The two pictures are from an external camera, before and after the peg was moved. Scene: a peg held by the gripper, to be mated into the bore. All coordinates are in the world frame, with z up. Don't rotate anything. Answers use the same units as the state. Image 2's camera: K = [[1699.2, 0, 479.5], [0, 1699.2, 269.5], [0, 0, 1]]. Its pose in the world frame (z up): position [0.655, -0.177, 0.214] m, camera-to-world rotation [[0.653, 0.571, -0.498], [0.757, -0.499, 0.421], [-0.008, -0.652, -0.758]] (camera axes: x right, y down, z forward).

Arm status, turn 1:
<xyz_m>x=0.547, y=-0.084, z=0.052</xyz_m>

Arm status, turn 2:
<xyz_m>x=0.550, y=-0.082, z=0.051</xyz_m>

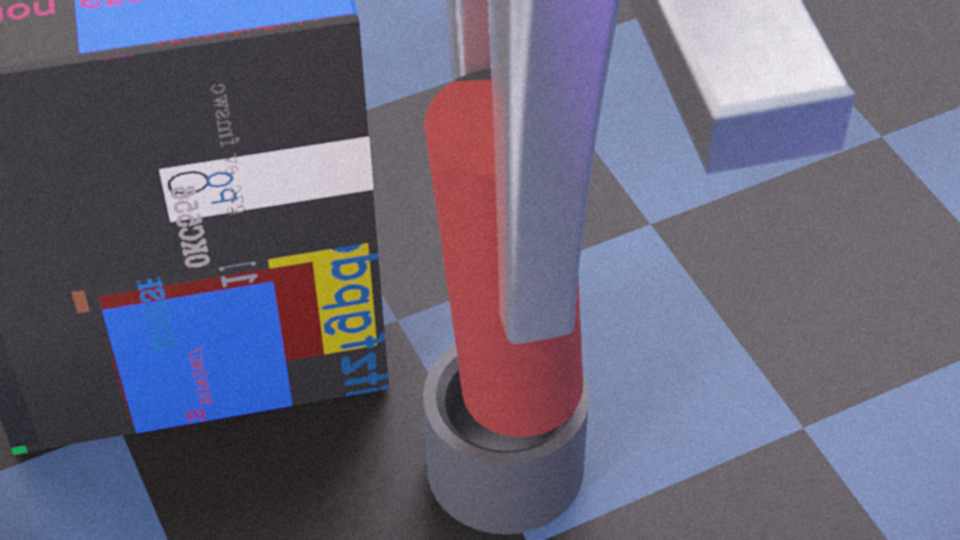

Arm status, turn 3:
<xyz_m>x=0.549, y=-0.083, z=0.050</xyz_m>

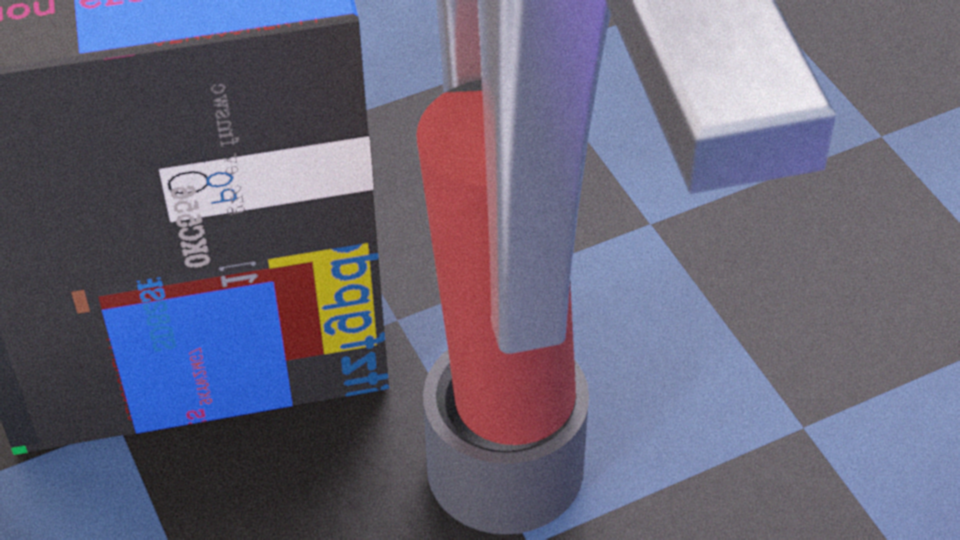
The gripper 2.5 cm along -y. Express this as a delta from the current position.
x=0.000, y=-0.025, z=0.000
